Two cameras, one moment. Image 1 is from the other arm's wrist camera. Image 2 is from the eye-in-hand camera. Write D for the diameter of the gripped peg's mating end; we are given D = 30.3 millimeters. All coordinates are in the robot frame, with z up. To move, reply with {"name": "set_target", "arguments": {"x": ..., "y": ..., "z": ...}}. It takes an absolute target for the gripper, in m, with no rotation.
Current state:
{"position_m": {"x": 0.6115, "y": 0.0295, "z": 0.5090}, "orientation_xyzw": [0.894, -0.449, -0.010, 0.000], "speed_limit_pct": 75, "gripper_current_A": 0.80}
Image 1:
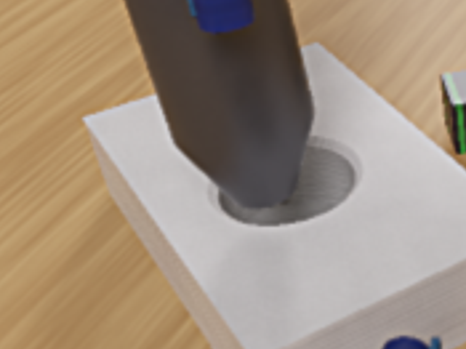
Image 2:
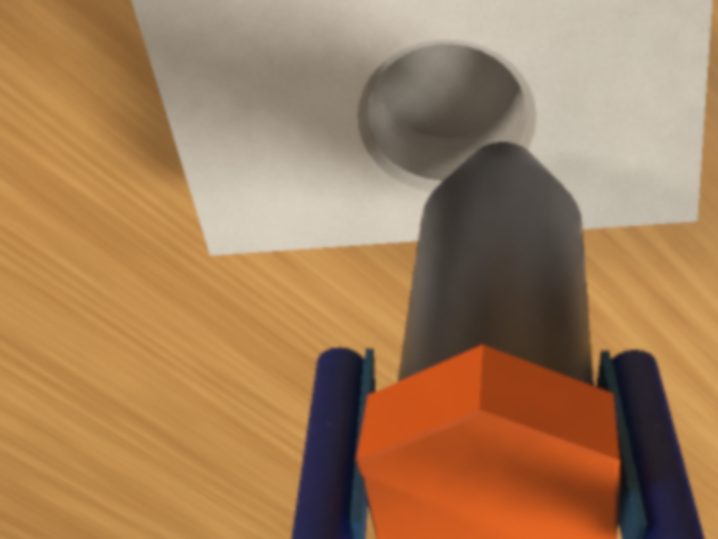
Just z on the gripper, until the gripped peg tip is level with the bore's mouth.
{"name": "set_target", "arguments": {"x": 0.6115, "y": 0.0295, "z": 0.5018}}
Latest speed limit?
75%
